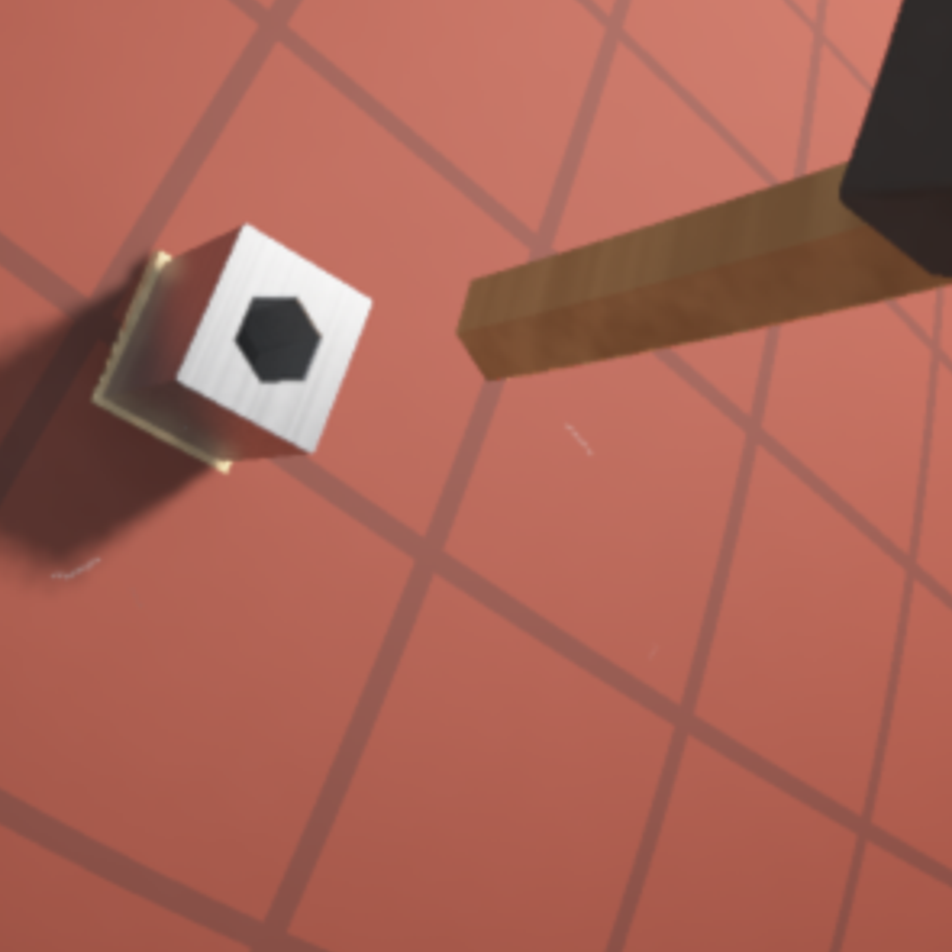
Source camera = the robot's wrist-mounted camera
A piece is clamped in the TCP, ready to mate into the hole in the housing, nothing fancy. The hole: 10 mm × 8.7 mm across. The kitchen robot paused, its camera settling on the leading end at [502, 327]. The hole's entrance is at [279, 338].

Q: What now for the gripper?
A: Turn the piece 3° clockwise, as seen from its tail end. Shift the piece 3.9 mm toward the top of the picture and 4.1 mm to the far side. Then guide it straight in.

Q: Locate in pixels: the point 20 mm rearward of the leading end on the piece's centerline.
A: [703, 277]

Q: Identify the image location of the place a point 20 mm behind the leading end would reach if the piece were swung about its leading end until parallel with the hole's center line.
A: [702, 277]

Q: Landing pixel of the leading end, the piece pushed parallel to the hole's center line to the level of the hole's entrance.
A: [253, 384]

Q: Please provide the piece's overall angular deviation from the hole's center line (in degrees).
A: 0
